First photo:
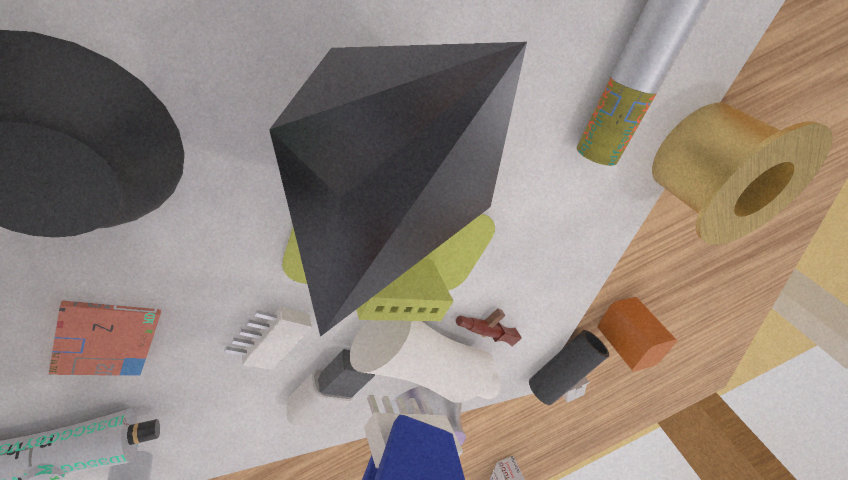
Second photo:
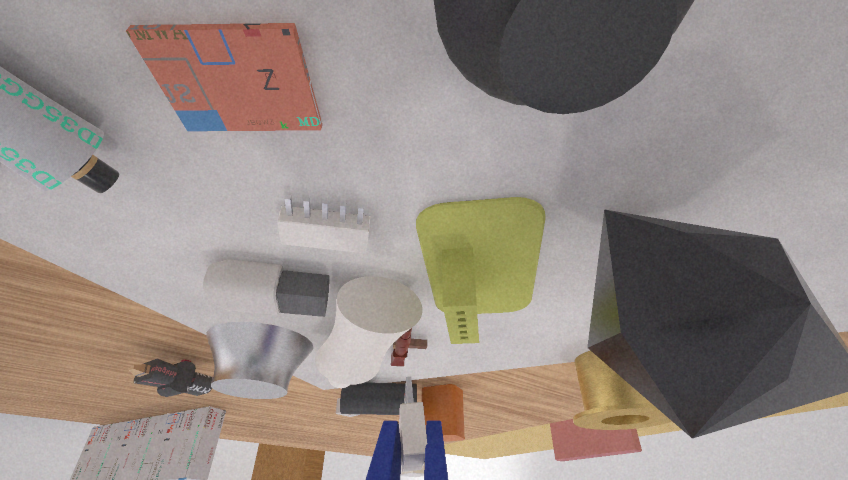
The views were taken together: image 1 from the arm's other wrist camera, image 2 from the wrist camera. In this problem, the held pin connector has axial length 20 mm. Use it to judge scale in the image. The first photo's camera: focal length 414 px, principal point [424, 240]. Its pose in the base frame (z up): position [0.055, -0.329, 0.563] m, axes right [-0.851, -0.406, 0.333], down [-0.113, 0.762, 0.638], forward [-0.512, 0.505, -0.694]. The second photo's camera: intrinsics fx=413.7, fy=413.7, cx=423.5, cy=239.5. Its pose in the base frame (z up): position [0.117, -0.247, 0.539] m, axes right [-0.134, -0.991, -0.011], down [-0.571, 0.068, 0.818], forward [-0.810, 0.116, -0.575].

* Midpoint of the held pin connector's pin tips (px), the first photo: [398, 398]
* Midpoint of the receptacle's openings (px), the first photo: [408, 310]
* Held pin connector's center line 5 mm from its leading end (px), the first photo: [403, 412]
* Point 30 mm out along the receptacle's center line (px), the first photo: [442, 393]
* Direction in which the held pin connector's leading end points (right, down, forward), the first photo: [-0.37, -0.54, 0.76]
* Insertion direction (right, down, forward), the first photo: [-0.33, -0.64, 0.69]
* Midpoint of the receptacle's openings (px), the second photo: [462, 326]
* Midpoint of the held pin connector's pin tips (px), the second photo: [407, 388]
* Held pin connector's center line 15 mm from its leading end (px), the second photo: [412, 443]
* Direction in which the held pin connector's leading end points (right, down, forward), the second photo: [-0.11, -0.80, 0.59]
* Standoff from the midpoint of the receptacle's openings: 20.5 mm
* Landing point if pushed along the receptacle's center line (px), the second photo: [409, 325]
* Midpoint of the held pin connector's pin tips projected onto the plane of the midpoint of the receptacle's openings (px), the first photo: [380, 344]
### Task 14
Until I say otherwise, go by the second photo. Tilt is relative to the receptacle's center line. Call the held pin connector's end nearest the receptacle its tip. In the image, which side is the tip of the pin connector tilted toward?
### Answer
Left
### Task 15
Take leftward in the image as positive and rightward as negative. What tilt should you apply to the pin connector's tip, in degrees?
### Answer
-7°
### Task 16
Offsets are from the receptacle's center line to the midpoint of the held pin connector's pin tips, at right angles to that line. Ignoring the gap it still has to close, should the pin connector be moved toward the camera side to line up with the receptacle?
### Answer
No
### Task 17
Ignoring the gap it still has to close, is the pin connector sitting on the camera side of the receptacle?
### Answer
Yes
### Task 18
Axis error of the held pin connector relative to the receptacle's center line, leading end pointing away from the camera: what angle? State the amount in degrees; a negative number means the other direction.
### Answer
1
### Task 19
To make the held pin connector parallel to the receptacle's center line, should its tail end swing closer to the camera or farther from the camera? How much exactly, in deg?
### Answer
1 degree farther
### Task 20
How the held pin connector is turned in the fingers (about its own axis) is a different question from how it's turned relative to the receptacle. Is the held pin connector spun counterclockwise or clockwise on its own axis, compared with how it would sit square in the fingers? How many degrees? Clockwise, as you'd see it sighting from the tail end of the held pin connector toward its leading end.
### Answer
6 degrees clockwise
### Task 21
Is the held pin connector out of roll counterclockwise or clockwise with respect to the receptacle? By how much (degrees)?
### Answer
11 degrees clockwise
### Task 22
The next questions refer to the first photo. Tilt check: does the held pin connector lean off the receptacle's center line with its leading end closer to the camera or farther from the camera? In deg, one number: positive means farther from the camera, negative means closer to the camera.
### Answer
6
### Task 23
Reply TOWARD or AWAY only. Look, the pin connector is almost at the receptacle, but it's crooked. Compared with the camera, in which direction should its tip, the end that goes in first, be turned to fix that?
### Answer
TOWARD
